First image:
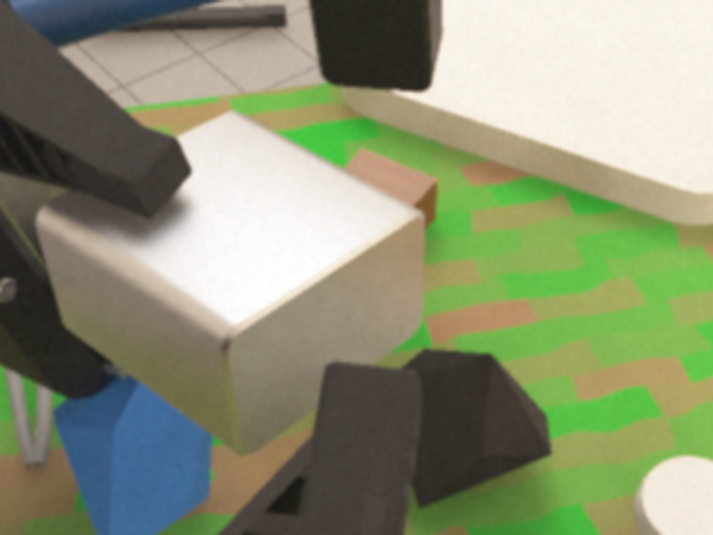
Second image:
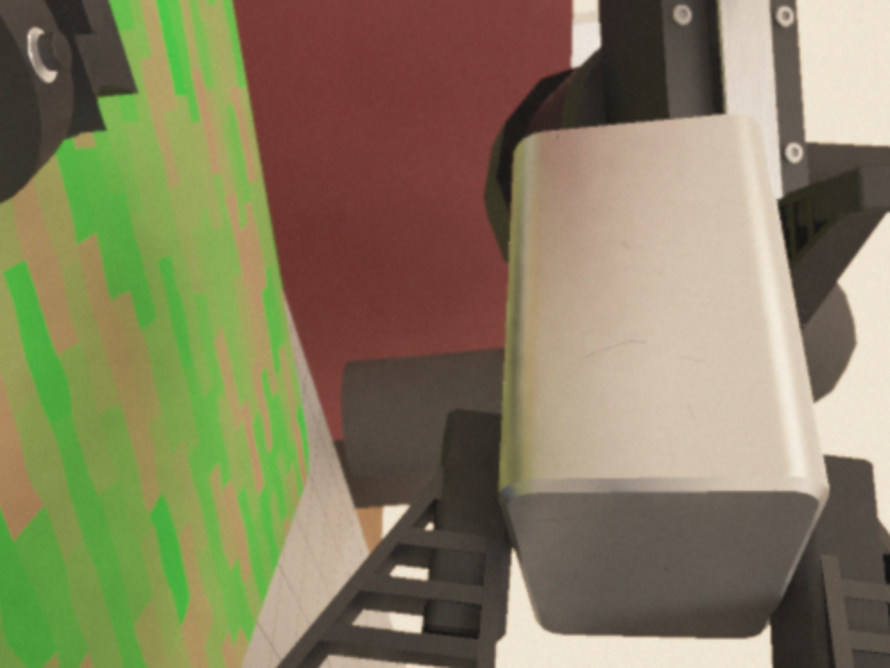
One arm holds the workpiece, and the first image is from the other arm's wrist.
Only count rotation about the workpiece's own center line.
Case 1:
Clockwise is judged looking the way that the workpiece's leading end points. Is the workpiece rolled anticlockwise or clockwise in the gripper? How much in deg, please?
anticlockwise, 15°
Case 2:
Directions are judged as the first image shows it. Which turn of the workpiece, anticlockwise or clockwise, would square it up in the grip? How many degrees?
anticlockwise, 15°
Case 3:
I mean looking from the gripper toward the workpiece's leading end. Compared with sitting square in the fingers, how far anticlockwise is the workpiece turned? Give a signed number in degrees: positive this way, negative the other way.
15
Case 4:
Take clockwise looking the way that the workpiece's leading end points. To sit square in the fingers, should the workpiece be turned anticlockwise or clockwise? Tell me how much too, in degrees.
clockwise, 15°
